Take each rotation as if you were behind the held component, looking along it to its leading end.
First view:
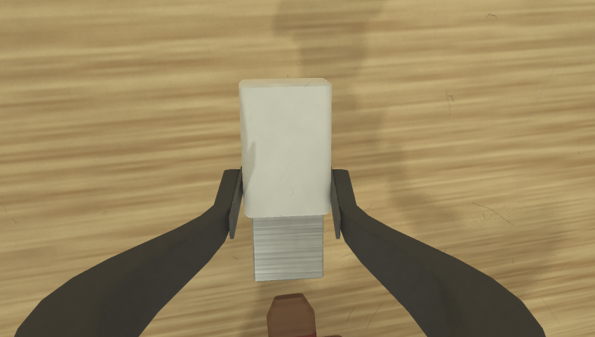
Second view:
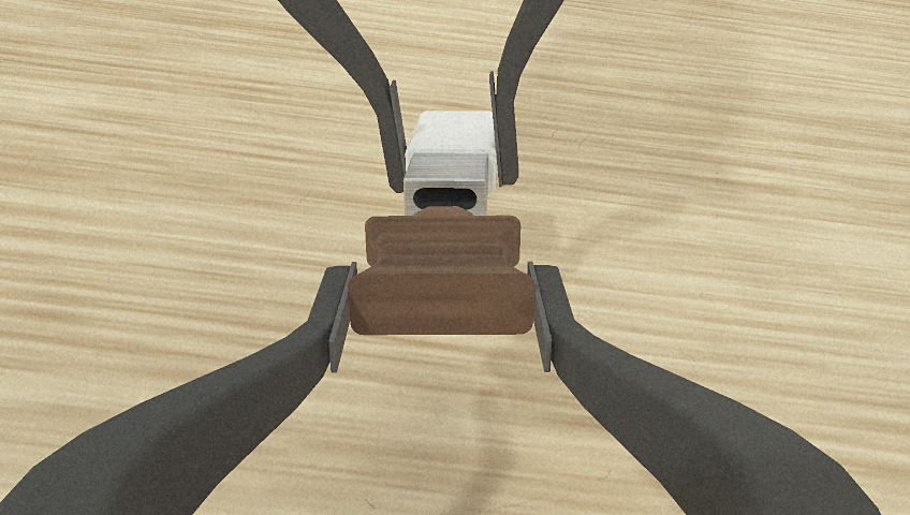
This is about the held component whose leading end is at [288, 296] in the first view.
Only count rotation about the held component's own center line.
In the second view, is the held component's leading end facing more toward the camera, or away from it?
away
